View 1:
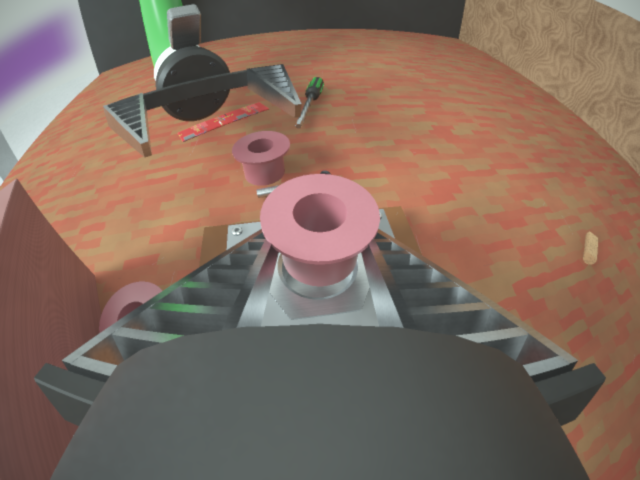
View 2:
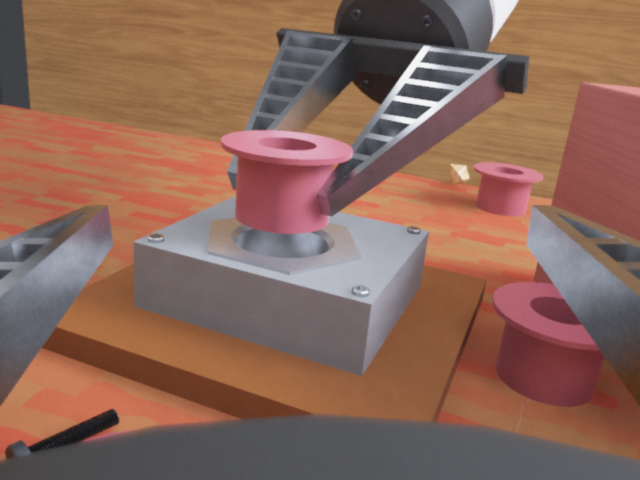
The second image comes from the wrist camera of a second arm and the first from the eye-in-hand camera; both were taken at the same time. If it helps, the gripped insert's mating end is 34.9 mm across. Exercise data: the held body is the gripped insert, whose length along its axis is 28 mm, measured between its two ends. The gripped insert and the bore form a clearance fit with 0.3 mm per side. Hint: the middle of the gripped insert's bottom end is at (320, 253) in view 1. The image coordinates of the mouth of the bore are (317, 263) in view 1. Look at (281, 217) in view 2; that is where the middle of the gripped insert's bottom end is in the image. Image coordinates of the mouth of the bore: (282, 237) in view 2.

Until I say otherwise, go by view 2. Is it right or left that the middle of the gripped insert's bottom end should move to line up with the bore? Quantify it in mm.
0.9 mm right

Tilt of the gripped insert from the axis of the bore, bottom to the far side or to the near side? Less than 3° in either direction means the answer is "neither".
neither

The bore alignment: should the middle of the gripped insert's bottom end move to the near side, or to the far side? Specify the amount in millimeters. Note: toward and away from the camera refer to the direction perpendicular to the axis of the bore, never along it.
0.5 mm to the near side
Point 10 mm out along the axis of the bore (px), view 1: (317, 251)
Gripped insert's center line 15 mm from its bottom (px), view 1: (320, 232)
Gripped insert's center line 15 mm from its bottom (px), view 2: (284, 178)
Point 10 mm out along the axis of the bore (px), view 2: (284, 212)
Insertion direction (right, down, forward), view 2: [-0.09, 0.93, 0.35]
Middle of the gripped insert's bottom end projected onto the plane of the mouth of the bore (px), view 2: (280, 237)
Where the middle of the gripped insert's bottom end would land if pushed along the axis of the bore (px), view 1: (320, 263)
